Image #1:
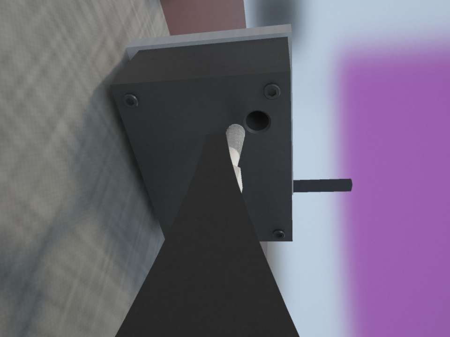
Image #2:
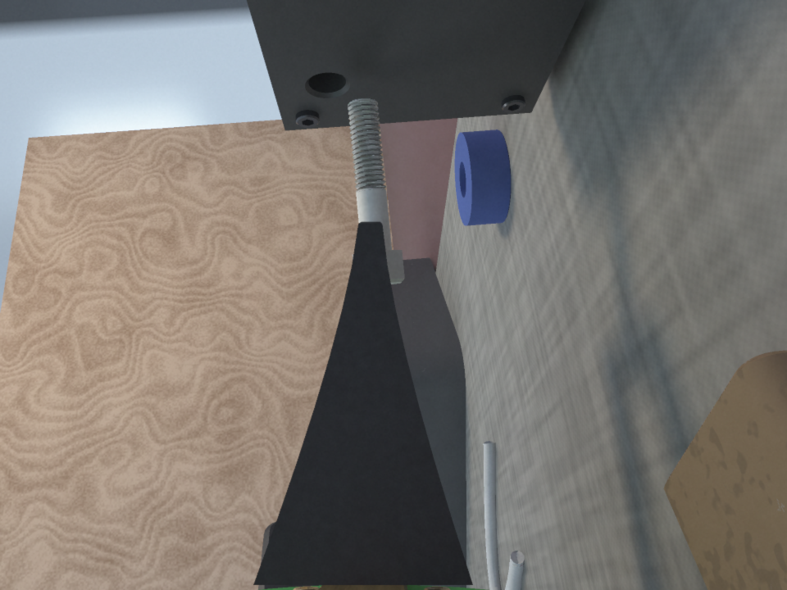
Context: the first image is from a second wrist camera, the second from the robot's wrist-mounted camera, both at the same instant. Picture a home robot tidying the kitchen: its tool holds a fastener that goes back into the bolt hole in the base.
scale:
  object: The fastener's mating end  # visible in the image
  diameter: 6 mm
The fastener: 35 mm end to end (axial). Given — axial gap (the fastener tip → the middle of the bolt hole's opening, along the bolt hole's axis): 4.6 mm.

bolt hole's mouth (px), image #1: (257, 122)
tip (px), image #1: (235, 132)
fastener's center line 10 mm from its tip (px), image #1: (231, 145)
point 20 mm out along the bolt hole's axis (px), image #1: (254, 160)
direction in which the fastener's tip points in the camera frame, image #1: [0.14, -0.47, 0.87]
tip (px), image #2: (362, 103)
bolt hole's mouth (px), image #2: (327, 85)
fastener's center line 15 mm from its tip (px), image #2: (370, 180)
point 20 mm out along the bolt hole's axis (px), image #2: (335, 180)
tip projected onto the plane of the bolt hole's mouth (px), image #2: (360, 82)
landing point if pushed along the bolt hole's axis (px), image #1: (237, 124)
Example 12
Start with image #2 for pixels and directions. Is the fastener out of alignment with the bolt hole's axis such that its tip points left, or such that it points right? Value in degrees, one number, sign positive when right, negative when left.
0
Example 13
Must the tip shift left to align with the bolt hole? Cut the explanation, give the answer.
yes
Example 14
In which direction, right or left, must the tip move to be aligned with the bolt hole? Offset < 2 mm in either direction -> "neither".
left
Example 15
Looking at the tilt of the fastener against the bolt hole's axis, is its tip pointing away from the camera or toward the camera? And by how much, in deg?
11 deg toward
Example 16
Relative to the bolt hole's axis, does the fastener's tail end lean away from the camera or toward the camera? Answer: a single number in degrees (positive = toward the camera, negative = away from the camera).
-11
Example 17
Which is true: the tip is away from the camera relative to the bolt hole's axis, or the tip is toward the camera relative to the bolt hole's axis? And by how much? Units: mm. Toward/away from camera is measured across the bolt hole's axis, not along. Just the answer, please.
0.5 mm toward
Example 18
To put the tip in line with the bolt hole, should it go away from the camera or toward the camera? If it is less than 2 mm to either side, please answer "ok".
ok
